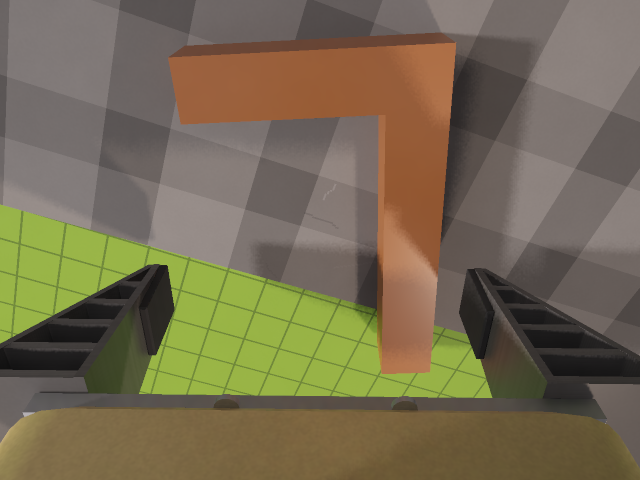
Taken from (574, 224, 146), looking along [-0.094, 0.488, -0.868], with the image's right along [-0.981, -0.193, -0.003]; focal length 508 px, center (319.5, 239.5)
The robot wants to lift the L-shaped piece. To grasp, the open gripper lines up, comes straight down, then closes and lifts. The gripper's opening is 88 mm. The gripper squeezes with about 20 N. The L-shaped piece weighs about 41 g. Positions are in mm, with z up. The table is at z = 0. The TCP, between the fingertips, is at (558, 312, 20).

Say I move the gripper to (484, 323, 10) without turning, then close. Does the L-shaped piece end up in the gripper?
No.

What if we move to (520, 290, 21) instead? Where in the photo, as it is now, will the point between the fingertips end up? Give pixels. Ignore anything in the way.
(461, 249)

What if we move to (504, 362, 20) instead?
(437, 424)

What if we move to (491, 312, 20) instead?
(527, 323)
